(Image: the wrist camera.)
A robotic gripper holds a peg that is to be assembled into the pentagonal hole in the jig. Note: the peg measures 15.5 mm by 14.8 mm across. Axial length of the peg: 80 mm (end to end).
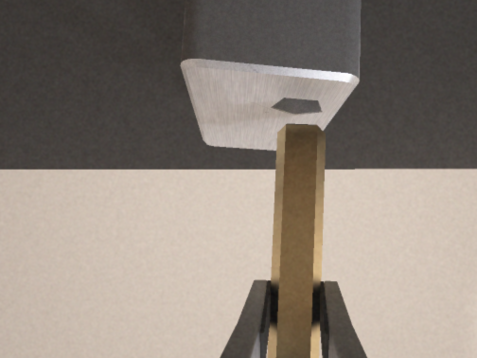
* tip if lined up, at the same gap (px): (297, 129)
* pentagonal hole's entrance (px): (297, 107)
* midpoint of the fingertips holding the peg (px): (295, 297)
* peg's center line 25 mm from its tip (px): (298, 209)
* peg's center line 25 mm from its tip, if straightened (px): (298, 209)
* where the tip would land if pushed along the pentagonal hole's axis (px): (302, 107)
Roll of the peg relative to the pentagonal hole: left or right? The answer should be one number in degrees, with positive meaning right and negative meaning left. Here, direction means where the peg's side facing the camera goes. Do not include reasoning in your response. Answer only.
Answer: -8
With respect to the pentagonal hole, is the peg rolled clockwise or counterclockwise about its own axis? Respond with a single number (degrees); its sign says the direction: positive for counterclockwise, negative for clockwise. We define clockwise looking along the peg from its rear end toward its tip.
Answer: +8
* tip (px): (301, 129)
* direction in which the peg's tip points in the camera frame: [0.04, -0.99, 0.12]
